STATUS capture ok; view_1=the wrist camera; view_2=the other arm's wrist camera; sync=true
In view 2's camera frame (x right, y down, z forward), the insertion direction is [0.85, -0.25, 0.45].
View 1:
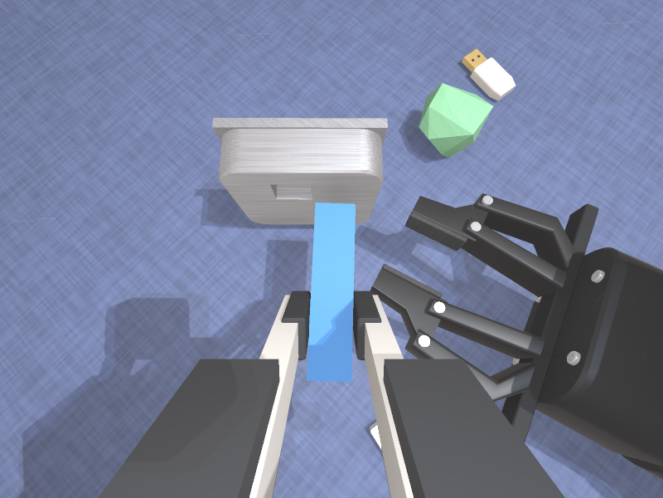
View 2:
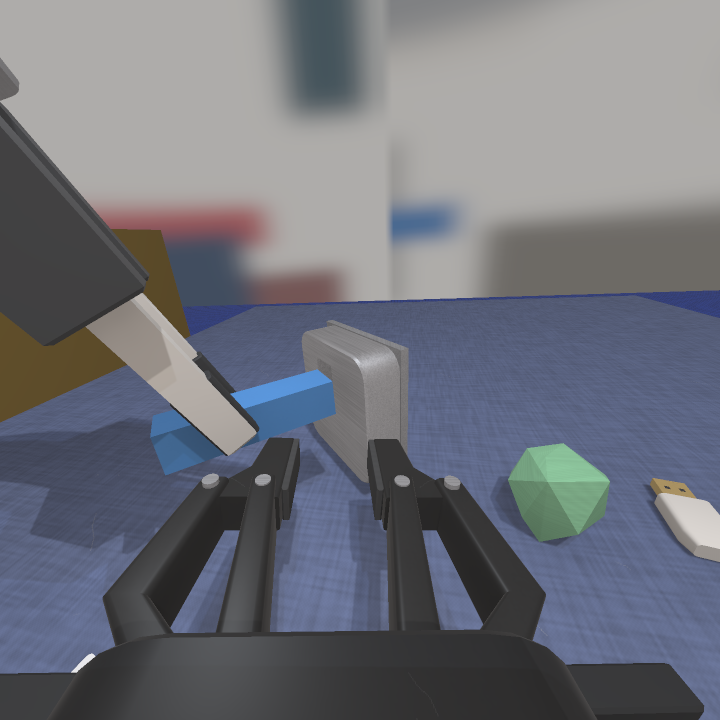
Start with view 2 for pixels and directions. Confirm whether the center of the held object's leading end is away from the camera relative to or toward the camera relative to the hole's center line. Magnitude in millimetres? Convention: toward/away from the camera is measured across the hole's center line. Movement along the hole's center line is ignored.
toward, 17.8 mm
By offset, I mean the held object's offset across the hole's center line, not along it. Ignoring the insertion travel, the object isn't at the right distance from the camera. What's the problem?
It's too close to the camera.
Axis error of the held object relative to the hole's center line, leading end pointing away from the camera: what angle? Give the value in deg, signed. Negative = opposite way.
-2
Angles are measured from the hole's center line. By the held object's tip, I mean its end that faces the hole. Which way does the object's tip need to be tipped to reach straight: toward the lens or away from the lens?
Away from the lens, by 2°.
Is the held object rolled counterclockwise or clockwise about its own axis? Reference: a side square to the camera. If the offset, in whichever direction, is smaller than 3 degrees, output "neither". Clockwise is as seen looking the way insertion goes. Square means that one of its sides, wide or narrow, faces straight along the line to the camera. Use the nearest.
clockwise
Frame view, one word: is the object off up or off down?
down
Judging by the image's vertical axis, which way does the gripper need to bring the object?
Up
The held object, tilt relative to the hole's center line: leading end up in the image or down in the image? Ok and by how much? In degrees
down, 1 degree
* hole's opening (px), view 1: (292,192)
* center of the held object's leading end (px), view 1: (335,210)
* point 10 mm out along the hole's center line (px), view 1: (291,213)
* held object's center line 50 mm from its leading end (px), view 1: (331,327)
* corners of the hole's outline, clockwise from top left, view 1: (270,184), (310,184), (312,199), (276,199)
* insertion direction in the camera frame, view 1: [0.00, -0.97, 0.22]
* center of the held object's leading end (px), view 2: (326,391)
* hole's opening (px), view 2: (324,375)
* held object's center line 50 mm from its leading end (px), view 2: (213,427)
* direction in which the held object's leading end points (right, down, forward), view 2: [0.87, -0.25, 0.42]
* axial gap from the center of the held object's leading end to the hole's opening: 8.9 mm
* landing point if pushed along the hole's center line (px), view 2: (342,385)
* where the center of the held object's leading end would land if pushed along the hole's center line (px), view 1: (335,190)
